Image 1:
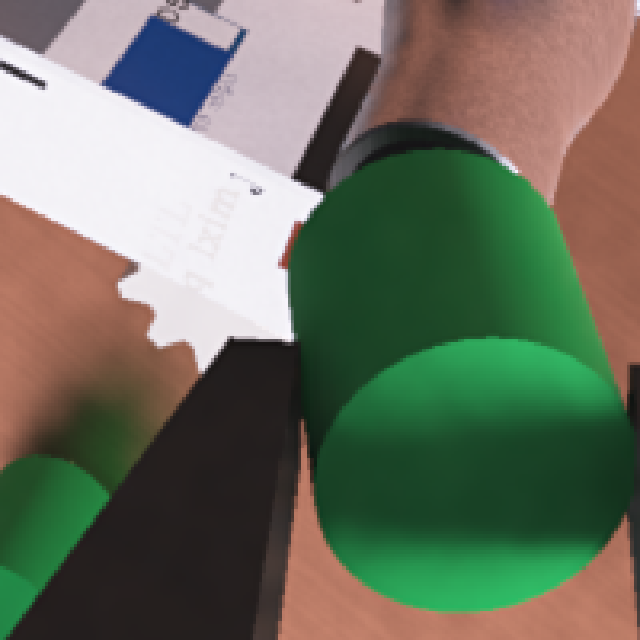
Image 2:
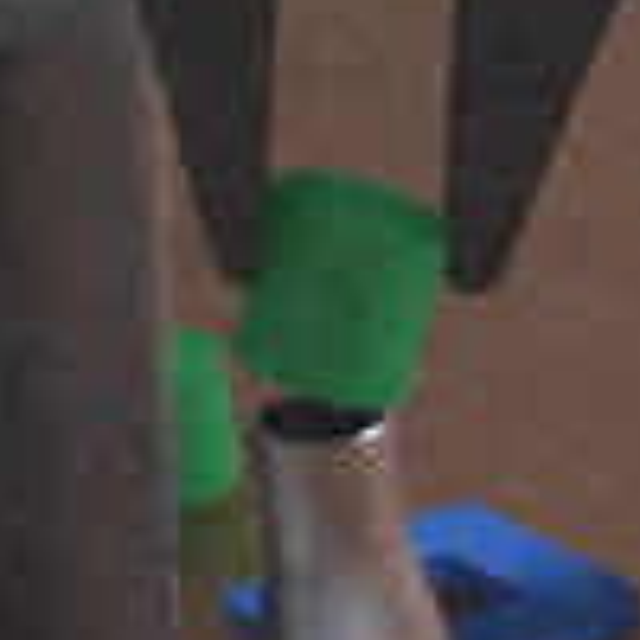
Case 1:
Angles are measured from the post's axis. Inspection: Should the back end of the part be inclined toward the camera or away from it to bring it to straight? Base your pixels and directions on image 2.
The back end should be inclined 3° toward the camera.

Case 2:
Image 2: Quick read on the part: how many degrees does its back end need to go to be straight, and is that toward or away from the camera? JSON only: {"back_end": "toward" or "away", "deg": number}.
{"back_end": "toward", "deg": 3}

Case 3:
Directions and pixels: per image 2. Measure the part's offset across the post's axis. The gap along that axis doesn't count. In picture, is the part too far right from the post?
Yes

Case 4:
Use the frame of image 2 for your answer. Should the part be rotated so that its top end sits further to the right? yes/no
no

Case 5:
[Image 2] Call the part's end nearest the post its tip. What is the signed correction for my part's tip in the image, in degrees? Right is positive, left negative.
22°
